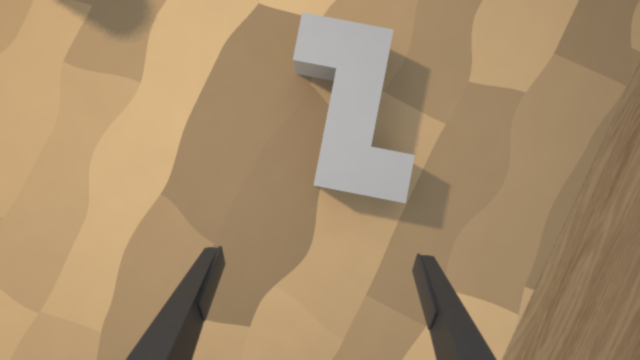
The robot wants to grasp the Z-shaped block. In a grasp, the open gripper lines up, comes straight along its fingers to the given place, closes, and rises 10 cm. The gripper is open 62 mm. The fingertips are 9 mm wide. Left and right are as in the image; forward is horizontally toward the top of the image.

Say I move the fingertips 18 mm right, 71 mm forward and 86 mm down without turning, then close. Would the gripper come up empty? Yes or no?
No

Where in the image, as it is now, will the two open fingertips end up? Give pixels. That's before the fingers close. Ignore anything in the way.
(299, 105) and (401, 108)

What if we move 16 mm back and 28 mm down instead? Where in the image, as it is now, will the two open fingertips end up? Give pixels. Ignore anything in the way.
(245, 277) and (394, 283)
